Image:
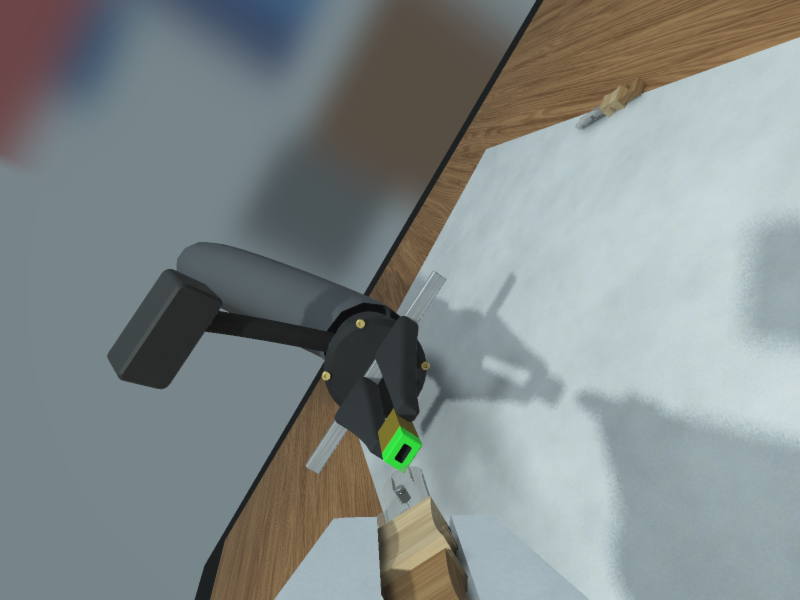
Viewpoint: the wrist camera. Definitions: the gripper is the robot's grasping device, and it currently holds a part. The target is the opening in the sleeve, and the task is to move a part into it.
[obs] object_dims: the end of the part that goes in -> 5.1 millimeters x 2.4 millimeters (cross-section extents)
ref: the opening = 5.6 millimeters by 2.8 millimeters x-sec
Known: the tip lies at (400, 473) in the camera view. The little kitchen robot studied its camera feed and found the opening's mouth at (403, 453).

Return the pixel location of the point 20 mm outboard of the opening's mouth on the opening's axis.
(412, 481)
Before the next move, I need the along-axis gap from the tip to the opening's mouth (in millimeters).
20 mm
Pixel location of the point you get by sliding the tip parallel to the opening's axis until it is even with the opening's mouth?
(393, 445)
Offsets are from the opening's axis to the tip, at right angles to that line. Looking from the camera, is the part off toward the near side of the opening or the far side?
Near side
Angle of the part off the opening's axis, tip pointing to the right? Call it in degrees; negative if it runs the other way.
1.4
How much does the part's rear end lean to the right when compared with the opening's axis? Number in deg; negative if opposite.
-1.4
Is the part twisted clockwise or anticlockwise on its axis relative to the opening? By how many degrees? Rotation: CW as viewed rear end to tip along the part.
Clockwise, 25.6 deg
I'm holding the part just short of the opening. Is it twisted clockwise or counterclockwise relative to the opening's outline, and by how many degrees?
Clockwise, 25.6 degrees.
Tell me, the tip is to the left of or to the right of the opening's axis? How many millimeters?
Left, 2 mm
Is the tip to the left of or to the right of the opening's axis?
Left
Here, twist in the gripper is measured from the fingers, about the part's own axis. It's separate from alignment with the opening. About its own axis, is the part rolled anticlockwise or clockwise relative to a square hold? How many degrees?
Anticlockwise, 32.0 deg
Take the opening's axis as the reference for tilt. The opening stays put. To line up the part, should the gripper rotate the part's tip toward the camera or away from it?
Rotate the tip 1.5° toward the camera.
